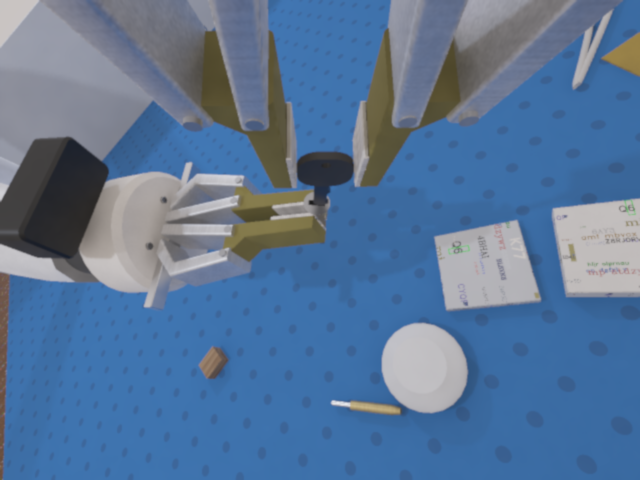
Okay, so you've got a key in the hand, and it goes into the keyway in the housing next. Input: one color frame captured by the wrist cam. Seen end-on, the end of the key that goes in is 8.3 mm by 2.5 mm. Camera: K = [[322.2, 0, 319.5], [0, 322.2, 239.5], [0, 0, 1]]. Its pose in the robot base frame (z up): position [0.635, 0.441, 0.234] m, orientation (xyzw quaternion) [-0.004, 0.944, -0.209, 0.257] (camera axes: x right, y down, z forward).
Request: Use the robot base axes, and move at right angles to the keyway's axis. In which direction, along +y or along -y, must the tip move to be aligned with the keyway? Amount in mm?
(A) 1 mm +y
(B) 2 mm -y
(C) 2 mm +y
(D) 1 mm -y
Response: D
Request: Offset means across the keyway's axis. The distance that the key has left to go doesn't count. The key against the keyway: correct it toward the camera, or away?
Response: away
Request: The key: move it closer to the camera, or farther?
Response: Farther
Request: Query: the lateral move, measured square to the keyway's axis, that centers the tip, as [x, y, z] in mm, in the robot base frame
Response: [2.0, -1.0, 1.1]
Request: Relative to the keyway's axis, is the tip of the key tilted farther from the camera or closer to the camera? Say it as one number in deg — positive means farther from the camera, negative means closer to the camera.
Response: 7
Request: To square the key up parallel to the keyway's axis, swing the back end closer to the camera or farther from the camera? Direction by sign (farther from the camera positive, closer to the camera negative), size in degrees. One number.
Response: 7
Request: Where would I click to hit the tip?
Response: (320, 203)
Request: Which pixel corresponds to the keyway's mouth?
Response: (316, 203)
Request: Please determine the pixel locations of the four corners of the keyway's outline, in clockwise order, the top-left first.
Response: (308, 199), (325, 201), (325, 206), (308, 205)
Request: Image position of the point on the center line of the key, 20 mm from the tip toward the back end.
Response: (323, 186)
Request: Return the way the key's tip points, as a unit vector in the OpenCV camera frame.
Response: [-0.05, 0.28, 0.96]
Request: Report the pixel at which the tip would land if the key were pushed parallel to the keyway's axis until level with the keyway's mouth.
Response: (320, 205)
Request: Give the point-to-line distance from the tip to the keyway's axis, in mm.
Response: 2
